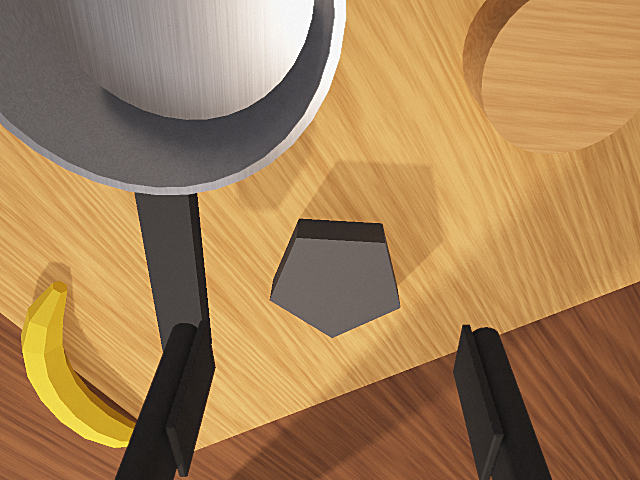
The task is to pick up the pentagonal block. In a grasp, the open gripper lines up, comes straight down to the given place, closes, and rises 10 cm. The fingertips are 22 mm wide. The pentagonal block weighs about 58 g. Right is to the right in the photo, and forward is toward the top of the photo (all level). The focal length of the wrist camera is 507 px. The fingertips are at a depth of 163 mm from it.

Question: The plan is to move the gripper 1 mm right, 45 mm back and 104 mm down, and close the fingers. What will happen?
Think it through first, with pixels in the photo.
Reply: Open fingertips: (263, 262) and (408, 264)
Their height above the table: 10 mm
Way in: clear.
The fingers overlap it by 8 mm from their tips.
Width at the pads: 64 mm
Once gripped, the pads press on it about 20° from head-on.
Weight: about 58 g
Center of mass: (336, 276), 10 mm horizontally from the middle of where it's gripped
The pads can hold that.
Answer: It's held firmly, and lifts cleanly.

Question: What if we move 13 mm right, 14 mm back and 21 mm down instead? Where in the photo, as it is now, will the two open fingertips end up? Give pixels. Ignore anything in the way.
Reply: (262, 330) and (476, 333)

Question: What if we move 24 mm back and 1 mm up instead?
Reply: (219, 393) and (447, 397)
